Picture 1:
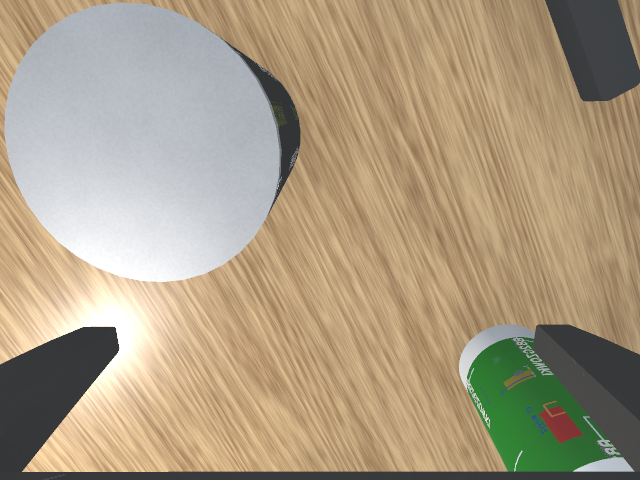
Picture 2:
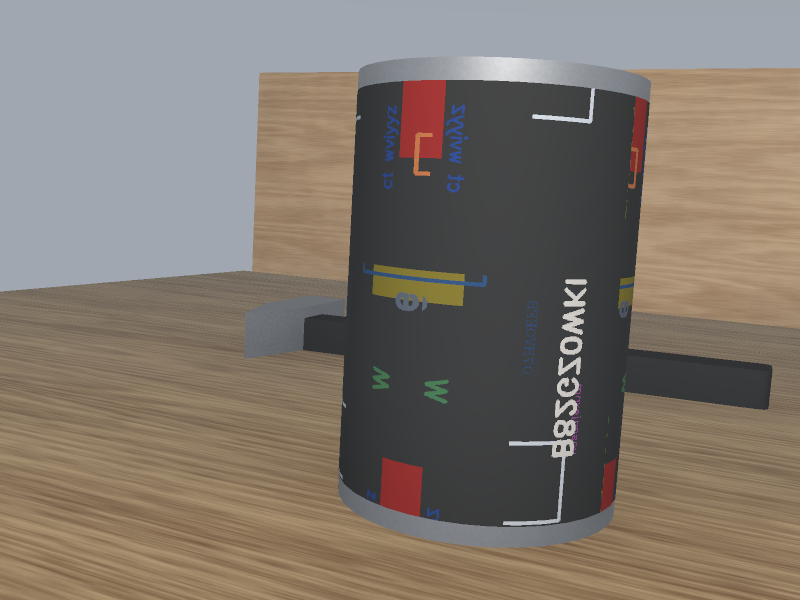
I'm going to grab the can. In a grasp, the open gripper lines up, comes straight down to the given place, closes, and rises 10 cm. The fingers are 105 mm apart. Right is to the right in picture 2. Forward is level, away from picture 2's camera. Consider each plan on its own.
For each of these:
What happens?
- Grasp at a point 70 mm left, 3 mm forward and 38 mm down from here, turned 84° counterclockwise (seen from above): It's held firmly, and lifts cleanly.
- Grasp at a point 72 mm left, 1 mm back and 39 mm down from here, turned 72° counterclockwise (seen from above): It's held firmly, and lifts cleanly.
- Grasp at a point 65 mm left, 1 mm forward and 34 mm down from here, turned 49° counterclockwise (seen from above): It's held firmly, and lifts cleanly.
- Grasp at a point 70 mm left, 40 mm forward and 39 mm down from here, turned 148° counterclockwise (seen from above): It slips out as the fingers close.
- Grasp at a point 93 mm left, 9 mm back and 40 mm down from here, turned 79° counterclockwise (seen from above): It slips out as the fingers close.
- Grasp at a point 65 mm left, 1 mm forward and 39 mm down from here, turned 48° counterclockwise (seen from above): It's held firmly, and lifts cleanly.
